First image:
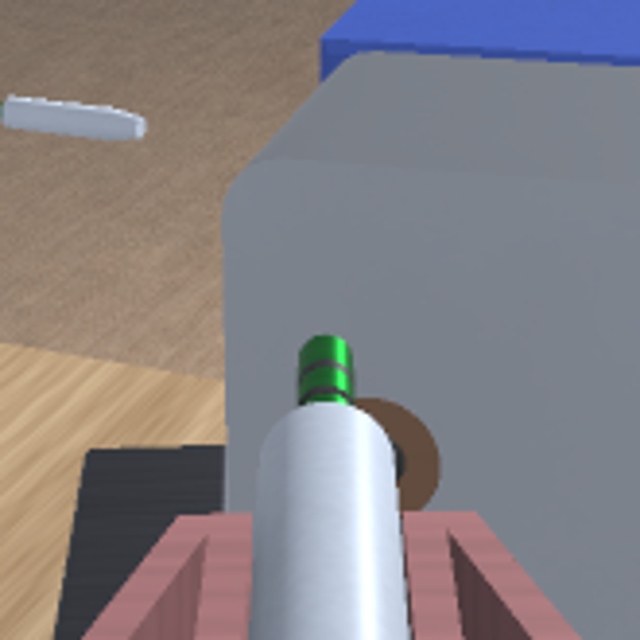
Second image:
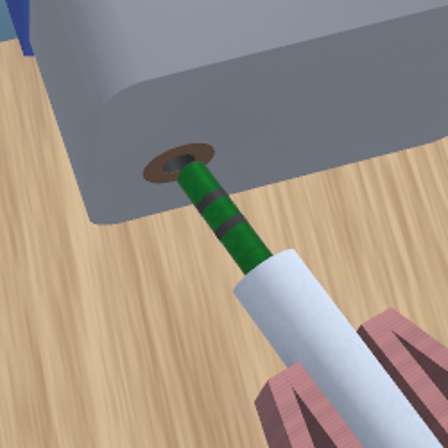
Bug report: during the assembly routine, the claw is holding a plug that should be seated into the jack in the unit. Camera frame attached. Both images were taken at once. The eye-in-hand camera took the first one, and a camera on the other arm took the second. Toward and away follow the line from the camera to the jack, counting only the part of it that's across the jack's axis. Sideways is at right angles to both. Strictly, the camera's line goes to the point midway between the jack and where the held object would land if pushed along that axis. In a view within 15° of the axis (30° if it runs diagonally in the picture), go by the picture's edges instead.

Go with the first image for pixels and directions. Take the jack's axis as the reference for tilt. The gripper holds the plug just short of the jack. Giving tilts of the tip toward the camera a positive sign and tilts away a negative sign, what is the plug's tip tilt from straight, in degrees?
-7.3°
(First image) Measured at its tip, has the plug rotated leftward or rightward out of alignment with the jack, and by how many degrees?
Leftward, 13.3°
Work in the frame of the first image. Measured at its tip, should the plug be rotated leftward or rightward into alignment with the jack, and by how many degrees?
Rightward, 13.3°
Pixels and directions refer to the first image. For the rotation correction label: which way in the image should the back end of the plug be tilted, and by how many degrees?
Left, 13.3°
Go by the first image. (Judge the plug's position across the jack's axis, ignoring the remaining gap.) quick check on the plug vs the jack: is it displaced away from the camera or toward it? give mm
toward the camera, 8 mm
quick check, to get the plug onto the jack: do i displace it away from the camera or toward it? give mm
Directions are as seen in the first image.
away from the camera, 8 mm
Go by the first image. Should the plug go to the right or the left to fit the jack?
It should go to the right.
